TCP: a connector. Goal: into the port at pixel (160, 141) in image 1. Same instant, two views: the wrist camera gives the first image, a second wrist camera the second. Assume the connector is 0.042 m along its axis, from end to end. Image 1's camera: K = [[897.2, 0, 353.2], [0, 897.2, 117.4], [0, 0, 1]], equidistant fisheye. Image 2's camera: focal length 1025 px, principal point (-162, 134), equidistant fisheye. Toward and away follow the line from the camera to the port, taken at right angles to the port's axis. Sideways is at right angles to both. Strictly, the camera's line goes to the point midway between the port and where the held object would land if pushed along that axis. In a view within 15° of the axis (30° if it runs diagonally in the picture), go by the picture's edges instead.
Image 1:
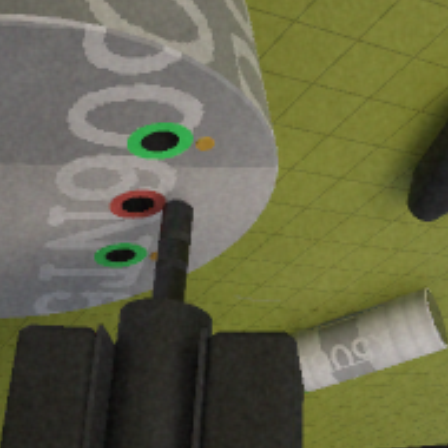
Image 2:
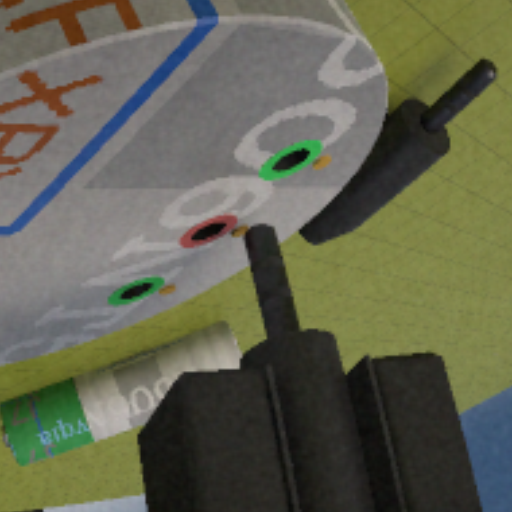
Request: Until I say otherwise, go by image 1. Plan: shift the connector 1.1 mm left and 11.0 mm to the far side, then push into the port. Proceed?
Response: No. That move goes the wrong way. Tilt the connector's rear end 13° right and 4° to the far side, pivoting on its tip. Shift the connector 1.1 mm left and 11.0 mm to the near side. Then push it straight in.
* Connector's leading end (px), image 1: (178, 205)
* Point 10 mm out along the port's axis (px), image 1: (171, 227)
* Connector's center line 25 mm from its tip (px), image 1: (156, 418)
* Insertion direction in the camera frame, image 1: [-0.22, -0.82, 0.52]
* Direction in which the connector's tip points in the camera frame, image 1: [0.00, -0.79, 0.61]
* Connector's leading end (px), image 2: (258, 229)
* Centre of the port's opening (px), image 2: (290, 160)
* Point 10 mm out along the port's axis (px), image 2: (333, 251)
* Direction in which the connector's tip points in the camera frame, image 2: [0.00, -0.79, 0.61]
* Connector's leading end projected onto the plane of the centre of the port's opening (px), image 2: (251, 215)
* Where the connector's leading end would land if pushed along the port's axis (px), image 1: (176, 191)
